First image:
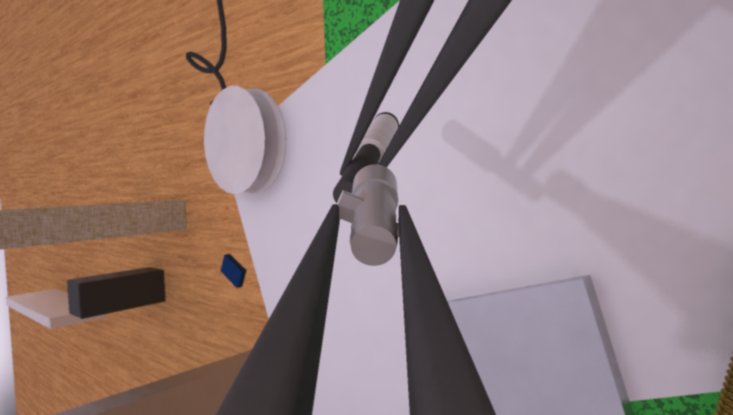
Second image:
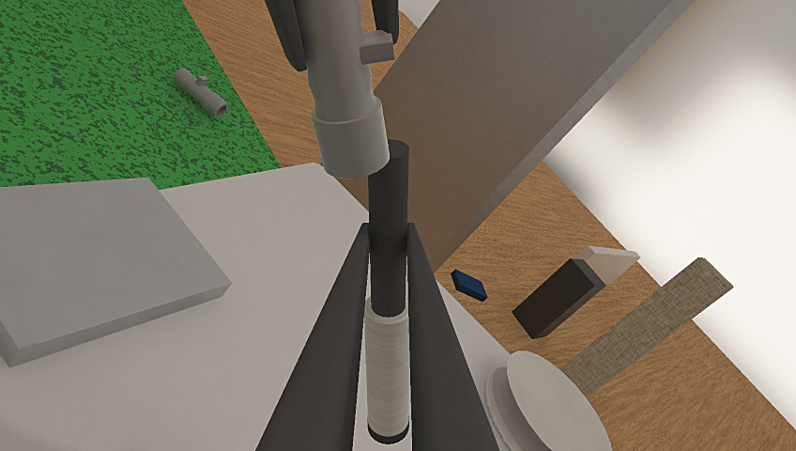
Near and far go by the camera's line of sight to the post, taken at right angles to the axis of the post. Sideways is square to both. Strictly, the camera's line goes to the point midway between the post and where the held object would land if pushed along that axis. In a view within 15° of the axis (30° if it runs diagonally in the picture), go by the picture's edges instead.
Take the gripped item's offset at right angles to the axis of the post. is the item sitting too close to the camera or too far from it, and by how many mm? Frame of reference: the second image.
too close to the camera, 9.5 mm

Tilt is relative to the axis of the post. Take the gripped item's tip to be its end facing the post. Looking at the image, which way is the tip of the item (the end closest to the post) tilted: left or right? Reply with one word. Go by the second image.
right

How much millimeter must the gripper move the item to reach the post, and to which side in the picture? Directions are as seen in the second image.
8.2 mm to the right
